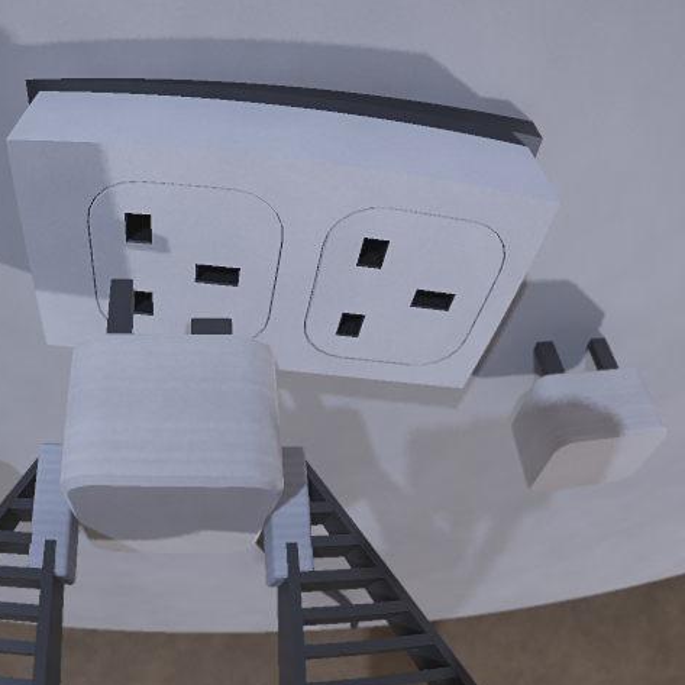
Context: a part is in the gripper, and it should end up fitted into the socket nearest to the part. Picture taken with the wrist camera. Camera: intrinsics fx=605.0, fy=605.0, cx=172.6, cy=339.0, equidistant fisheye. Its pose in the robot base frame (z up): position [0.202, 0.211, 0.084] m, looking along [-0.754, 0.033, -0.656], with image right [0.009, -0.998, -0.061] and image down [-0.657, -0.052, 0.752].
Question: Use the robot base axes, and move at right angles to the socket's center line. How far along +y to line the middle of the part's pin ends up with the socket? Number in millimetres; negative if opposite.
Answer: 0.0
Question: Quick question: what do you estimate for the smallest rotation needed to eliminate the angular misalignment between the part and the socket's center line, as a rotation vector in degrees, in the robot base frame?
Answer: [-7, 8, -1]
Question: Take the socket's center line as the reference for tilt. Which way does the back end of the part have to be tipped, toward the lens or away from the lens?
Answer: Toward the lens
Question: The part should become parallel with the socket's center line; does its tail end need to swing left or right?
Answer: Left
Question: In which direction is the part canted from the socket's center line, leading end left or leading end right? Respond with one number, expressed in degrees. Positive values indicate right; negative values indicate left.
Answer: -7.9
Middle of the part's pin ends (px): [173, 321]
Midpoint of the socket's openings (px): [182, 272]
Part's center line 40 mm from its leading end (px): [171, 516]
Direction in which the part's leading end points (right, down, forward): [0.01, -0.84, 0.54]
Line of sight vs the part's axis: 55.6°
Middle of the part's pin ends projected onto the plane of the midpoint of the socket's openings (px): [182, 272]
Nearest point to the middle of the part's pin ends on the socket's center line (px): [174, 321]
